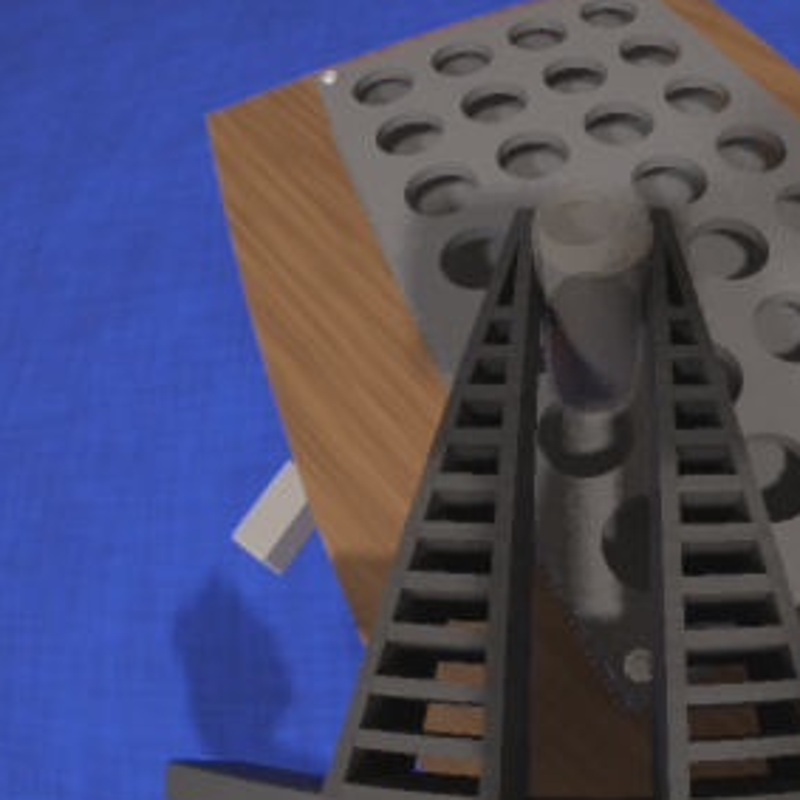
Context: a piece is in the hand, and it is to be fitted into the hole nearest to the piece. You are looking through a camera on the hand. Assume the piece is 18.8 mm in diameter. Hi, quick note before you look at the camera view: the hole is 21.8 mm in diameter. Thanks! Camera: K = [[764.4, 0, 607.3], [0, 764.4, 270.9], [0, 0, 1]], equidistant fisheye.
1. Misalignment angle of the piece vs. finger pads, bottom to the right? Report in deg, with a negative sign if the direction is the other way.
-1
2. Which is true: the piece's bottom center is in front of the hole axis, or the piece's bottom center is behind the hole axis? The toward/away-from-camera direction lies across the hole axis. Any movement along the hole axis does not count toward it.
behind
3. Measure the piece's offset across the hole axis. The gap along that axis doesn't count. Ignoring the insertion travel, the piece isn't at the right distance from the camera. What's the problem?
It's too far from the camera.
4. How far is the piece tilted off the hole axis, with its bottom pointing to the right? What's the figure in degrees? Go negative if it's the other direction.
-1
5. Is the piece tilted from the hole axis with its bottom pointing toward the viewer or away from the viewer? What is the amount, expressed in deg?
away, 2 degrees
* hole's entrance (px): (585, 433)
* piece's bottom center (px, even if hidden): (593, 383)
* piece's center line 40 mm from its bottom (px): (592, 266)
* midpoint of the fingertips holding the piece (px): (592, 237)
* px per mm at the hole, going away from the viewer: 4.0
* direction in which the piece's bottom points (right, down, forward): [-0.01, 0.60, 0.80]
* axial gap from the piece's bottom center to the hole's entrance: 14.1 mm
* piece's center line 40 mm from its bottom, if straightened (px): (588, 258)
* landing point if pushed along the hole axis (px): (594, 415)
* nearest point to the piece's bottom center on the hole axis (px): (583, 401)
